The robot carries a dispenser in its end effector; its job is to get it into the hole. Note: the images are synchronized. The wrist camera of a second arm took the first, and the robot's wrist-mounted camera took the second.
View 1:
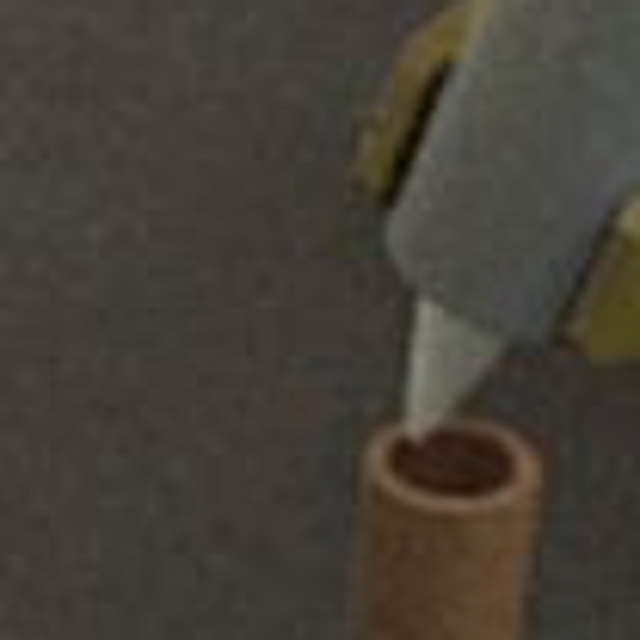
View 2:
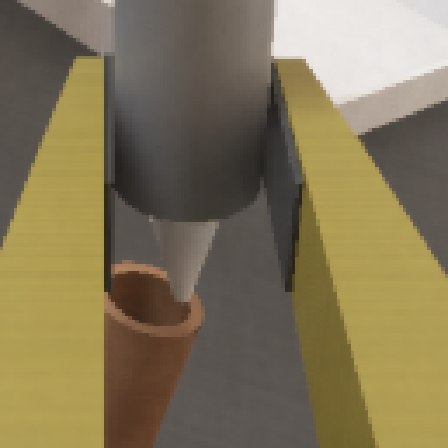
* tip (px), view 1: [416, 431]
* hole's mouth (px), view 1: [452, 462]
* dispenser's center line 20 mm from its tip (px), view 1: [489, 269]
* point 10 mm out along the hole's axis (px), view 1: [461, 372]
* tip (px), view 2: [181, 297]
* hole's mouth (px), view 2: [148, 298]
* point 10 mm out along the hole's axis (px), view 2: [169, 242]
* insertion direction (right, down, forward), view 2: [-0.26, 0.85, 0.46]
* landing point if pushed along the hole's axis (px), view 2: [178, 305]
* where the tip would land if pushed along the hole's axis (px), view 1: [415, 444]
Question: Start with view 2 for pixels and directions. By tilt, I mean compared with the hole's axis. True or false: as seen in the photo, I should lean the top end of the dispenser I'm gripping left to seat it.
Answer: False
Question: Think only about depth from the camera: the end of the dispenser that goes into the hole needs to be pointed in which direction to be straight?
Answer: Toward the camera
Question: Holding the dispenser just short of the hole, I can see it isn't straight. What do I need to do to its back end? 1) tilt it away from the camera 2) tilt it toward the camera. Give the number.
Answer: 1
